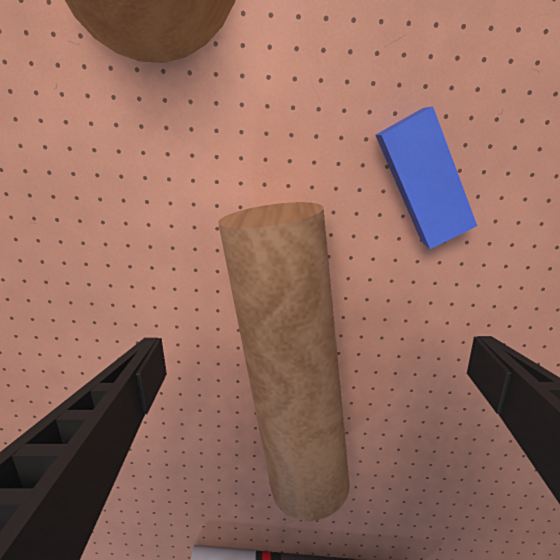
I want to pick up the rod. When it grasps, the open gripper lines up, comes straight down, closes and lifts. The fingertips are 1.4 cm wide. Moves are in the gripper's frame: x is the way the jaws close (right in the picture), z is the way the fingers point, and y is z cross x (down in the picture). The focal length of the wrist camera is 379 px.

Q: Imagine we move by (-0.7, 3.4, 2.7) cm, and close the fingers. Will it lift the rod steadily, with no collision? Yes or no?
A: No

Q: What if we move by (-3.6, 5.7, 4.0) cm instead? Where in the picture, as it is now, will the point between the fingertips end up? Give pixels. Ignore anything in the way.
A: (233, 412)

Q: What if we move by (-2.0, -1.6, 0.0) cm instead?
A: (252, 310)

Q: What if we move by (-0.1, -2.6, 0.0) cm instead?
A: (314, 282)

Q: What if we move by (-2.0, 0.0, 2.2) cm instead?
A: (258, 323)
